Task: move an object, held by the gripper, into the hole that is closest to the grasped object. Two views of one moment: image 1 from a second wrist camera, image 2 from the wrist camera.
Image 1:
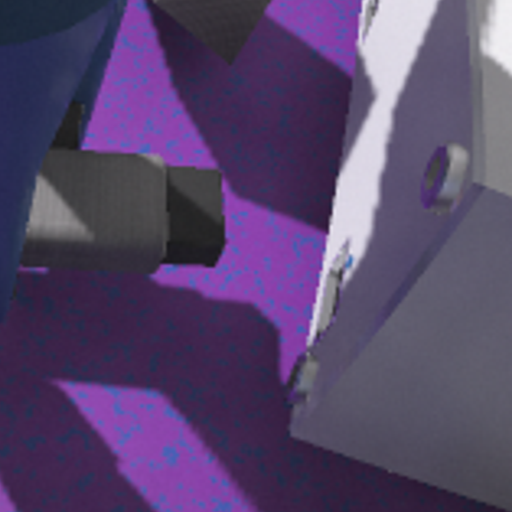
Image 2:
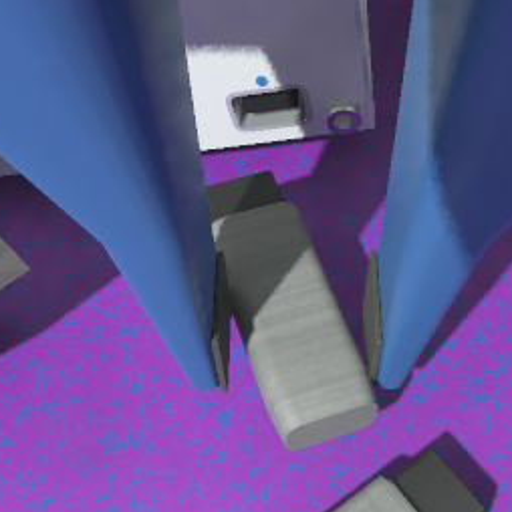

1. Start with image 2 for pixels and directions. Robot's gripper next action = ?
Swing the object's back end 19.0° left, pivoting on its leading end. Turn it 10.5° counterclockwise, as seen from its back end. Move the object 5.3 mm right and 1.6 mm closer to the camera. Then guide it straight in.
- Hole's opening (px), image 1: [332, 291]
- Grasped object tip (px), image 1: [218, 217]
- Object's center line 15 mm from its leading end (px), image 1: [112, 211]
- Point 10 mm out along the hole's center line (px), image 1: [266, 266]
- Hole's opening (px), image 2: [269, 109]
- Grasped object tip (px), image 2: [237, 191]
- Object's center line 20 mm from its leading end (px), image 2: [274, 283]
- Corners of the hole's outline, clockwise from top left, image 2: [229, 97], [301, 87], [309, 120], [240, 129]
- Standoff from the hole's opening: 18.4 mm
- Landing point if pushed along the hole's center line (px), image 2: [240, 113]
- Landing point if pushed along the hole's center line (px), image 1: [337, 262]
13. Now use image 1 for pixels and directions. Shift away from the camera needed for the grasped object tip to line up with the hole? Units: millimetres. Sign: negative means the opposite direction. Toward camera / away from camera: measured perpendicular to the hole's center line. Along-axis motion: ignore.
-3.8
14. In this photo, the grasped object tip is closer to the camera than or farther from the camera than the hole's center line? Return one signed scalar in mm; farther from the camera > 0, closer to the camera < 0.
3.8
